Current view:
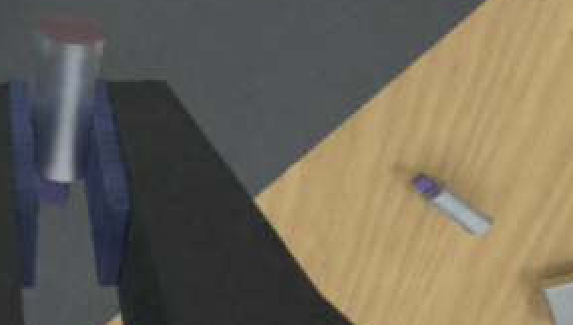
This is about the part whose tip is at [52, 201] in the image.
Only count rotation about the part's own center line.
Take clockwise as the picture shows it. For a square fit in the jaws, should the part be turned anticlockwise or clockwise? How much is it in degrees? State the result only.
Anticlockwise, 17 degrees
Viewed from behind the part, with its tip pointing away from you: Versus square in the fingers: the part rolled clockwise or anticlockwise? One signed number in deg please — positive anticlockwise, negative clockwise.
-17
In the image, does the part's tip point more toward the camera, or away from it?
Away
